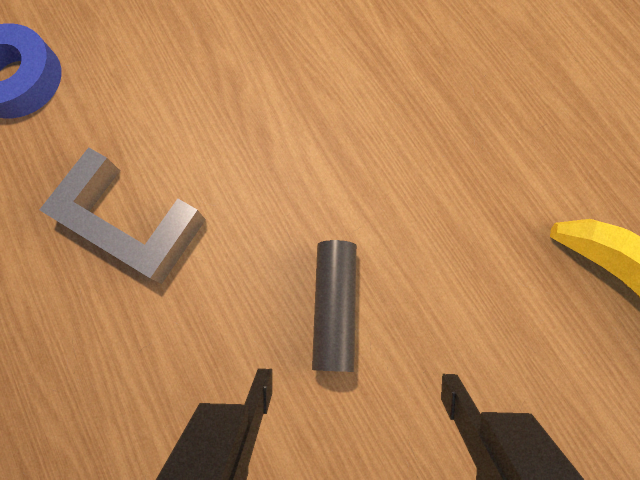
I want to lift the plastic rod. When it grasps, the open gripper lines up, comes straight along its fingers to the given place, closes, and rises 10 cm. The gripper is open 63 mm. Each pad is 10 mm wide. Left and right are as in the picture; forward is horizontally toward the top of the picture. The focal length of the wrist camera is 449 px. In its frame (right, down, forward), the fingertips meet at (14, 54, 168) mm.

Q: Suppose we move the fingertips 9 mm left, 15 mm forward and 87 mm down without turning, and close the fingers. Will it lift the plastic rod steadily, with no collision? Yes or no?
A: No
